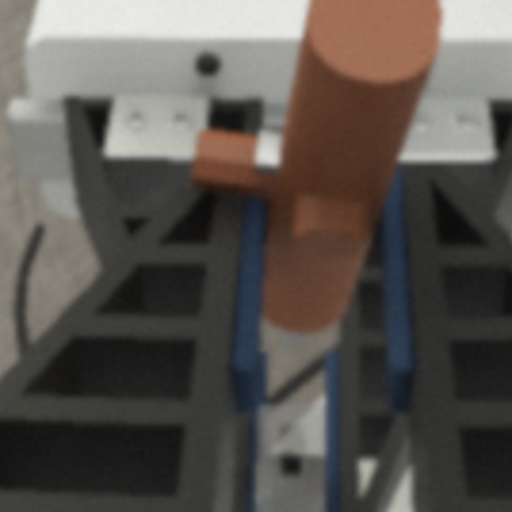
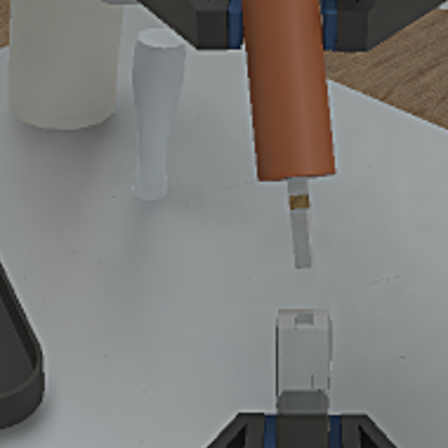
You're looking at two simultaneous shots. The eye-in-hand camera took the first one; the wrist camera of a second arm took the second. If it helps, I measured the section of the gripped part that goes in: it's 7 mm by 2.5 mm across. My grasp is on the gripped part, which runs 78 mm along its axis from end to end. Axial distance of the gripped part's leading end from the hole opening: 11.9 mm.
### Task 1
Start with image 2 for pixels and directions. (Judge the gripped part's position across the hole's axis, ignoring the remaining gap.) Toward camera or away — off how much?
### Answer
13.5 mm toward the camera.
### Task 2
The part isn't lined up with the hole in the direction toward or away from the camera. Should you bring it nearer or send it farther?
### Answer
Farther
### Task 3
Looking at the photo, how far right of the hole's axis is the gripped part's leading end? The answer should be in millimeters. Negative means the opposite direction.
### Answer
0.2
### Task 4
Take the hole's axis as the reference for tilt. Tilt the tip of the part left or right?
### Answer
Left
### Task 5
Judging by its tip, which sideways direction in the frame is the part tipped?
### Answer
Right
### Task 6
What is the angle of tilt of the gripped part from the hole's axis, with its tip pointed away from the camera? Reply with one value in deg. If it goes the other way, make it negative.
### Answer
-9
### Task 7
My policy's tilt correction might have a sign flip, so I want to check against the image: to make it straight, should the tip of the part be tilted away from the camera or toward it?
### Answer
The tip should be tilted away from the camera.
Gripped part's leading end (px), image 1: (290, 321)
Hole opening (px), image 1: (291, 450)
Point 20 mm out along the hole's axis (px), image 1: (289, 384)
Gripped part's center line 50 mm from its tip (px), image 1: (337, 154)
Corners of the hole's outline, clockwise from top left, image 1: (280, 425), (303, 425), (302, 476), (279, 475)
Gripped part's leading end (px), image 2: (305, 266)
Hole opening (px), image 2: (304, 318)
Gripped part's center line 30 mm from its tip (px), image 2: (287, 74)
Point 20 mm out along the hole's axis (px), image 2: (305, 203)
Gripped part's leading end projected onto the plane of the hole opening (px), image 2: (304, 340)
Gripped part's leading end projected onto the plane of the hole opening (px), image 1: (291, 362)
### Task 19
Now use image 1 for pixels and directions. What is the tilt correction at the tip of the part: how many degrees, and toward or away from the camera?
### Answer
9° toward the camera
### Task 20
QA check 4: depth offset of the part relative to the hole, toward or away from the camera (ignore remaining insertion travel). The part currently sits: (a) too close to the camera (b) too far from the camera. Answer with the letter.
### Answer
b
